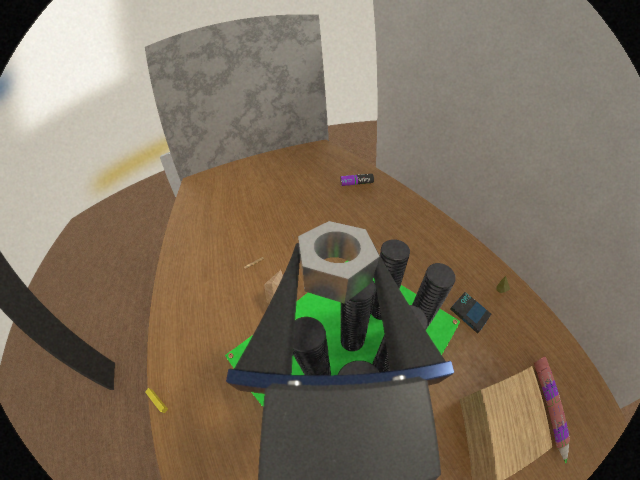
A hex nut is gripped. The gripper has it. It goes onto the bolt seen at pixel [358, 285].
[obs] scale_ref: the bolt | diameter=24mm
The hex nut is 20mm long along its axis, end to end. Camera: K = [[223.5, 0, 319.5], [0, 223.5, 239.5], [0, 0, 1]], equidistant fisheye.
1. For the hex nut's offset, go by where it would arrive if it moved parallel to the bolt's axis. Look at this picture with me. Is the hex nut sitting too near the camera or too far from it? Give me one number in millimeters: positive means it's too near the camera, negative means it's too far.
+4 mm

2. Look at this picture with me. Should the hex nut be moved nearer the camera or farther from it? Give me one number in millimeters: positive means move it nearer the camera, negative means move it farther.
-4 mm

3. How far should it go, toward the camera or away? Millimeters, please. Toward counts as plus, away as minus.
-4 mm

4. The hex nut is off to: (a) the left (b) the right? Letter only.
a

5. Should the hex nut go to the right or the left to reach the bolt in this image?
The right

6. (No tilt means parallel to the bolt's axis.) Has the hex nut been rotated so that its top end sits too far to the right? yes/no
yes

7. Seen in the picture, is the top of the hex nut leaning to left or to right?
right

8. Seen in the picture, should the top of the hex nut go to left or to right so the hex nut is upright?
left
